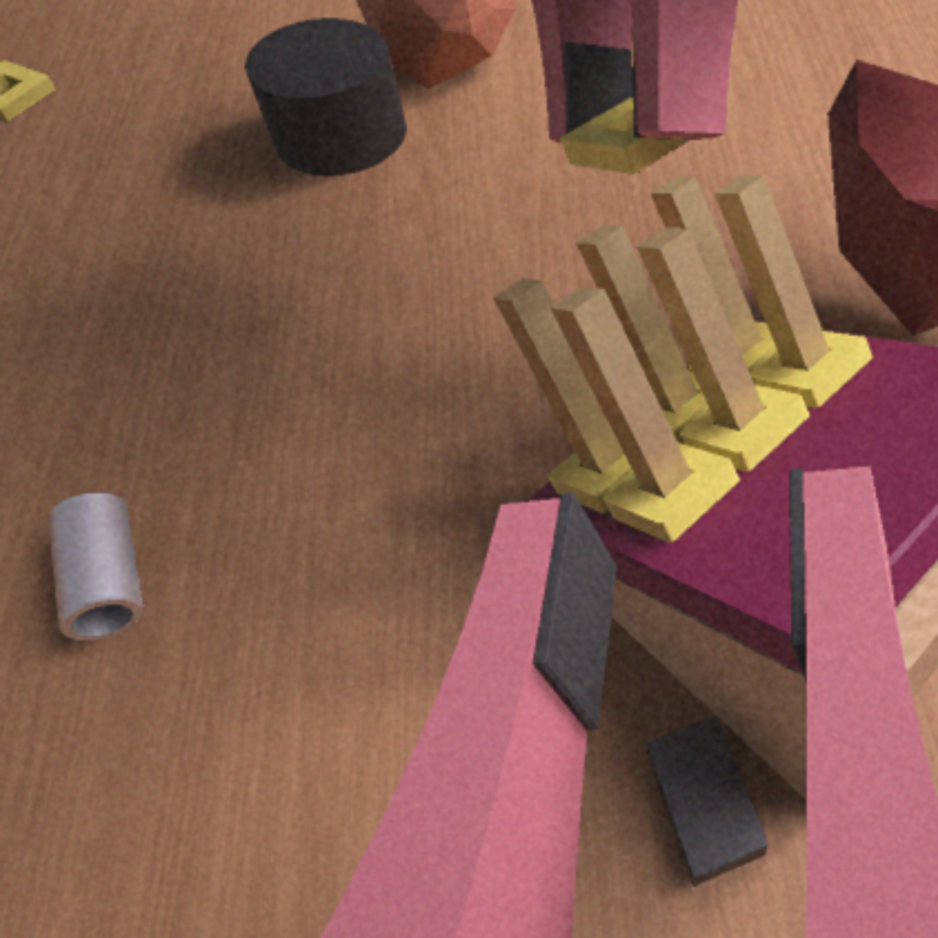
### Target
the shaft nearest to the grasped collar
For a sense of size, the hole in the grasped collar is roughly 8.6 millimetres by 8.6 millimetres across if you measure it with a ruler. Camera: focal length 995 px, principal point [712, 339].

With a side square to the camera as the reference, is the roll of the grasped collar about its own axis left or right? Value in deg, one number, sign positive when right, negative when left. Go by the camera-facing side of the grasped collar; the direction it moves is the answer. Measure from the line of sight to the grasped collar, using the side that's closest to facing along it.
34.7
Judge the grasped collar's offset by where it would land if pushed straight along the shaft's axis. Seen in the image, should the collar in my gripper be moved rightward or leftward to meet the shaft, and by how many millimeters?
Leftward, 3.0 mm
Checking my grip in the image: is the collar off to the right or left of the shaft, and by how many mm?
Right, 3.0 mm
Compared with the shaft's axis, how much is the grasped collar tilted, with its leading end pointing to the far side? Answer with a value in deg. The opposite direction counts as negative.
5.7
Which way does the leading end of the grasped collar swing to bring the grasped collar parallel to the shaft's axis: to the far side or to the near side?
Near side
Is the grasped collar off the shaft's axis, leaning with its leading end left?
Yes
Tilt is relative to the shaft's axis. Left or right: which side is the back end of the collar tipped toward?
Right
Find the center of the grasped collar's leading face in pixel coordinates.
[640, 145]
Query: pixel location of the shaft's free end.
[662, 237]
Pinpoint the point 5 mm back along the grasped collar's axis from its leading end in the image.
[631, 120]
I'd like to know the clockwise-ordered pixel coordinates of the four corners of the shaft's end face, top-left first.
[636, 247], [664, 227], [688, 228], [660, 248]
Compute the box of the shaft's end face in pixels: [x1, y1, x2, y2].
[636, 227, 688, 248]
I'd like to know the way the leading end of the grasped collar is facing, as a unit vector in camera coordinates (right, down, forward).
[0.26, 0.82, 0.51]
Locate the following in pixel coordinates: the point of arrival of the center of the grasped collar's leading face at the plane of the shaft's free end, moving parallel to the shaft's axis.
[677, 233]
